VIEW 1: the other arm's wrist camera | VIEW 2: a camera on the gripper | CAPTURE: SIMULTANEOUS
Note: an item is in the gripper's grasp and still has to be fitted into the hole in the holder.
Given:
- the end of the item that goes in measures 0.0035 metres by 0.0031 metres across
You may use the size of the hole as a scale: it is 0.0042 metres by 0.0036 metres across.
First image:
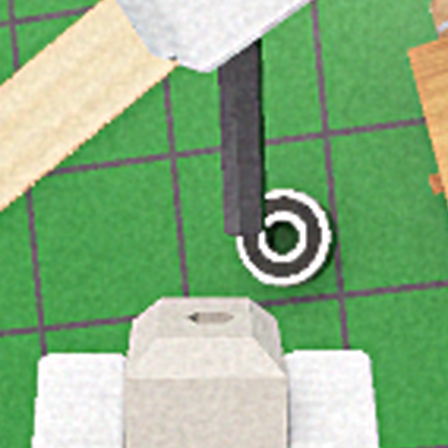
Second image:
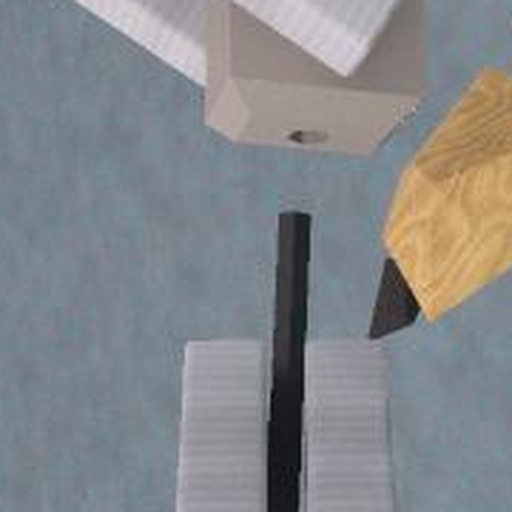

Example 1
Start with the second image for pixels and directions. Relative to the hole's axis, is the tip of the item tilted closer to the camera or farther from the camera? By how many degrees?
2 degrees farther
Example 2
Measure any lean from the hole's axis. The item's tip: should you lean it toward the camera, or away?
toward
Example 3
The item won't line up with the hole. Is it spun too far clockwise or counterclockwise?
It's spun 13° too far counterclockwise.
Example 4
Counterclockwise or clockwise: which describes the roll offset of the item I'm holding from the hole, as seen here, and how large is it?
Counterclockwise, 13°.
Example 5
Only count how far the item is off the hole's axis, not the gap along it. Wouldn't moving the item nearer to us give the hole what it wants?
Yes
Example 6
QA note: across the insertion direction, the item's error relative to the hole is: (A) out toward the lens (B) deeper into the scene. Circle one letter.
B
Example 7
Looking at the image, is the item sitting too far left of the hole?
Yes
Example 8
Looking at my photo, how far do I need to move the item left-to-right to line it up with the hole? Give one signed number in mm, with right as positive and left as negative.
+1.2 mm
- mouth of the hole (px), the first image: [210, 317]
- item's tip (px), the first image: [245, 232]
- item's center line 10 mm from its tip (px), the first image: [241, 104]
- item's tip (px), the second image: [295, 215]
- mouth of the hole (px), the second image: [308, 137]
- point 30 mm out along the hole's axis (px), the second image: [306, 452]
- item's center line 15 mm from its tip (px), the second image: [288, 369]
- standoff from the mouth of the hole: 6.9 mm
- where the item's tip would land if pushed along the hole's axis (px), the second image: [295, 146]
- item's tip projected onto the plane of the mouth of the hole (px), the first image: [246, 318]
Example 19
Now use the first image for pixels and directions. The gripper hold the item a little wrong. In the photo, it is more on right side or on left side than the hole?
Right side
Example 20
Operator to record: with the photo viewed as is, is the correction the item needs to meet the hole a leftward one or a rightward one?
Leftward
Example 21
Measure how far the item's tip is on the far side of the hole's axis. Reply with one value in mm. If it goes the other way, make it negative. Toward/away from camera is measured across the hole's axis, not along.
-0.5
